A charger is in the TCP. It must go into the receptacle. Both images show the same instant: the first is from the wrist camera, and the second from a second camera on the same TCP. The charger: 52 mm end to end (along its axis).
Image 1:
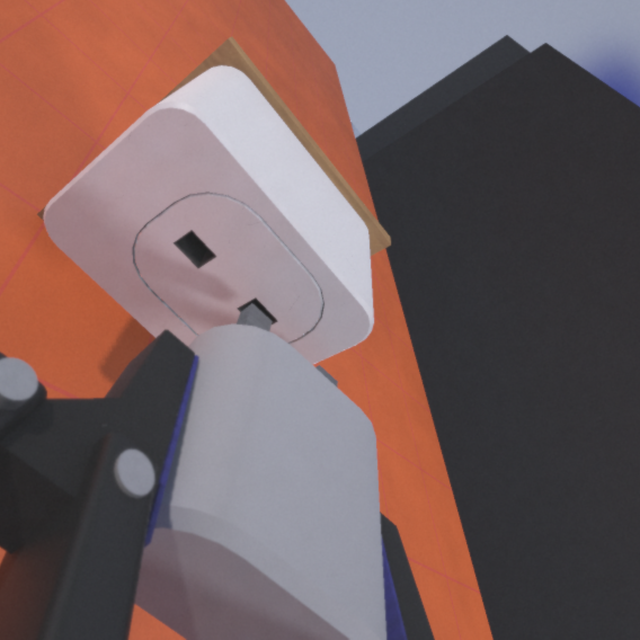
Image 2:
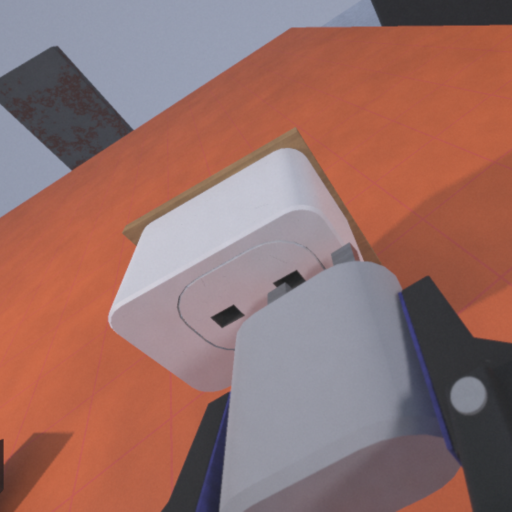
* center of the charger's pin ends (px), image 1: (290, 346)
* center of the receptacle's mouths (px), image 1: (227, 283)
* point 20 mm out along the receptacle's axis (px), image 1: (201, 346)
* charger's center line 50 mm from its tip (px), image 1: (242, 607)
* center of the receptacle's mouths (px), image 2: (258, 299)
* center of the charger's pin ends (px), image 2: (311, 271)
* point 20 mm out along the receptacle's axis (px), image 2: (260, 360)
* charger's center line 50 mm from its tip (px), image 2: (342, 488)
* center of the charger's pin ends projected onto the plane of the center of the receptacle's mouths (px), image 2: (309, 260)
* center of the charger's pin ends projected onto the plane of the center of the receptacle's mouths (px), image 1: (292, 333)
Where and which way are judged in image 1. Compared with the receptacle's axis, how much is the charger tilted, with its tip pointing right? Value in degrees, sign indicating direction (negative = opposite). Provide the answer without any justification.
1
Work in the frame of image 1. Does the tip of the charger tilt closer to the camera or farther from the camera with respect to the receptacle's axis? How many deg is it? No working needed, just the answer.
farther, 3°
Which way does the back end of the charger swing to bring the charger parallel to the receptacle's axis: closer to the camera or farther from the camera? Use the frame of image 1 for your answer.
farther
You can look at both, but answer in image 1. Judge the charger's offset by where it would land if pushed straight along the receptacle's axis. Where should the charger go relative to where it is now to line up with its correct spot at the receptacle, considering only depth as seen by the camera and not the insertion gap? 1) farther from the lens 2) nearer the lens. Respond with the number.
2
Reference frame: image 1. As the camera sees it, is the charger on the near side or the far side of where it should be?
the far side
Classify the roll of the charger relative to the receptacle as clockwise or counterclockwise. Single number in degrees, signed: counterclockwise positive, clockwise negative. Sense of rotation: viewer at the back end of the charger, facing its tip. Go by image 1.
6
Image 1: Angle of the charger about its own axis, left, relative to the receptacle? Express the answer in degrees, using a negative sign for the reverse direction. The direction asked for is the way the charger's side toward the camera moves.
6
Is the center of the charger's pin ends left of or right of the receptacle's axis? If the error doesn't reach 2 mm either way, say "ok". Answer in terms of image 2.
right
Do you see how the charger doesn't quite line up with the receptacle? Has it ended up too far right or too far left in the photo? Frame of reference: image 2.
It's ended up too far right.
